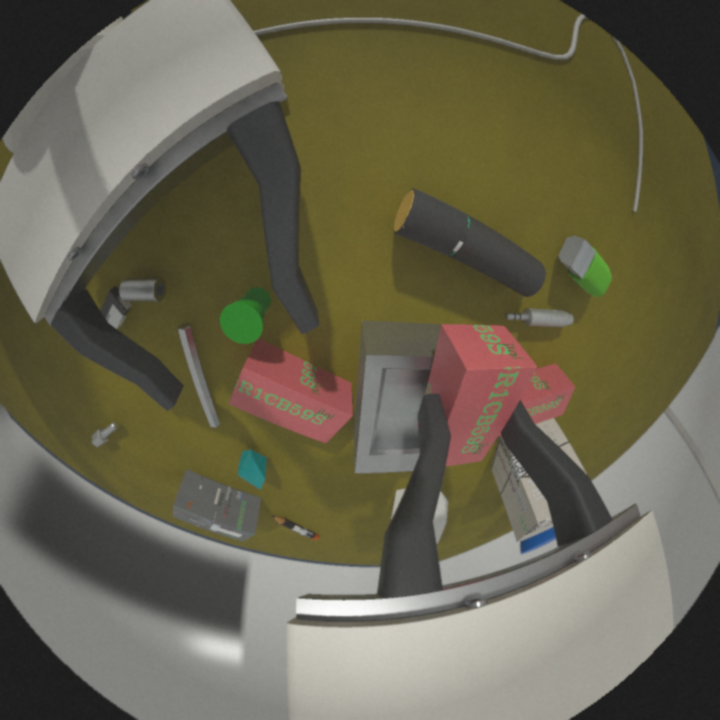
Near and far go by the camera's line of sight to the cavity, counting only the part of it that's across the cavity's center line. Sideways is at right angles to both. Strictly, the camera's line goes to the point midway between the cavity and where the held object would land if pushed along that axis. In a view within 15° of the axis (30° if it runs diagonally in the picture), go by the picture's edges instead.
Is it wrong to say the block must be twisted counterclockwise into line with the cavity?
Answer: Yes

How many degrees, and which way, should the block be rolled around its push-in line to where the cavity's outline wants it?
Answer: 3° clockwise.

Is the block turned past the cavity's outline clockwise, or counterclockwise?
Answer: counterclockwise

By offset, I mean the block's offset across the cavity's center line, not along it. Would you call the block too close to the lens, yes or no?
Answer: Yes

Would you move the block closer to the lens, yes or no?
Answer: No

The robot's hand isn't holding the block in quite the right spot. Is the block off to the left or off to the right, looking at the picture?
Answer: It's off to the right.

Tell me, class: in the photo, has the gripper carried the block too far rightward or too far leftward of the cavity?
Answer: It has carried it too far rightward.

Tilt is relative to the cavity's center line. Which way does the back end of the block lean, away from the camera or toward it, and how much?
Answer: Away from the camera, 2 degrees.

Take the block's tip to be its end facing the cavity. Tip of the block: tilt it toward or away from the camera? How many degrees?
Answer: Away, 2°
